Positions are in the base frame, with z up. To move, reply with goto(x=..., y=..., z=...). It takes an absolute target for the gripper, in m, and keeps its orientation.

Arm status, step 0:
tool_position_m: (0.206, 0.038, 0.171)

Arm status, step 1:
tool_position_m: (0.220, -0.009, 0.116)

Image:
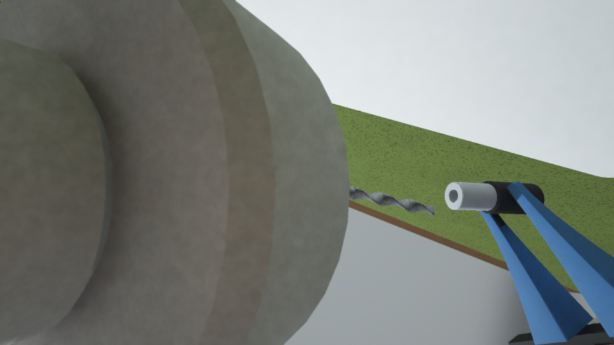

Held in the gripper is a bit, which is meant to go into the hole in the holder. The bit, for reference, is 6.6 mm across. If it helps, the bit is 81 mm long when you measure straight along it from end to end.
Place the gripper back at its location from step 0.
goto(x=0.206, y=0.038, z=0.171)
